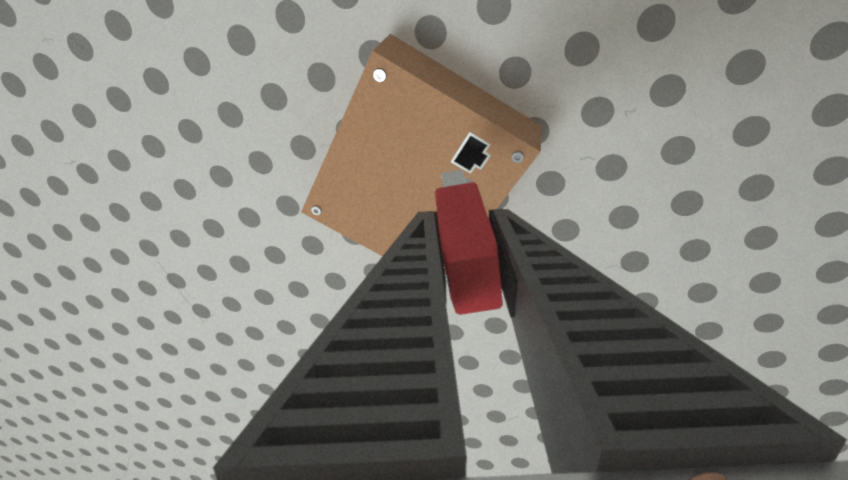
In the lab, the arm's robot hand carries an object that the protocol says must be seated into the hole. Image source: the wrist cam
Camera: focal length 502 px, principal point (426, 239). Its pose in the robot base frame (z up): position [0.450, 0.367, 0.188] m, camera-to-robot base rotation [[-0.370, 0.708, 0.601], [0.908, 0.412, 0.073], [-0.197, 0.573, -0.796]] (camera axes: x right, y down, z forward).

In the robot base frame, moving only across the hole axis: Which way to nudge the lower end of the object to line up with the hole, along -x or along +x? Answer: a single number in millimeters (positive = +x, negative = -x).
0.1
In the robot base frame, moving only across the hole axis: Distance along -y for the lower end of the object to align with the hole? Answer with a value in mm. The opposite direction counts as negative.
-1.7
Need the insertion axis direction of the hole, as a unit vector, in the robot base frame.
[0.00, 0.00, -1.00]
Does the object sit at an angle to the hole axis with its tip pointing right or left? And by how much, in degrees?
Left, 11°
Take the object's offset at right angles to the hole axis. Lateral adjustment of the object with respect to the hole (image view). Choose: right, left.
Right
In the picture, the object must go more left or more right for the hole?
More right
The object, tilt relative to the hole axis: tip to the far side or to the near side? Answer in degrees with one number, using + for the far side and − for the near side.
10
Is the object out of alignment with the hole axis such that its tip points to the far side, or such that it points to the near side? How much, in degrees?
Far side, 10°
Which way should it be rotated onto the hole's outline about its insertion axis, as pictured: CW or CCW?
CW
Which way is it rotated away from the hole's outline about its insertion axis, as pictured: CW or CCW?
CCW
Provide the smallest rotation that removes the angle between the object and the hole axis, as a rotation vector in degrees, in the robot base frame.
[10, 12, 0]
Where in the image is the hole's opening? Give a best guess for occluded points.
(470, 153)
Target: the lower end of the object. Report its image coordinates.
(454, 188)
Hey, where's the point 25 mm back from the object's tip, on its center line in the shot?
(462, 225)
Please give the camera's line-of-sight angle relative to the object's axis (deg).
23°
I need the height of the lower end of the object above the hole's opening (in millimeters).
26.5 mm
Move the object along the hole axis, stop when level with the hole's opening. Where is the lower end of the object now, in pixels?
(465, 151)
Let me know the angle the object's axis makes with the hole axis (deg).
15°
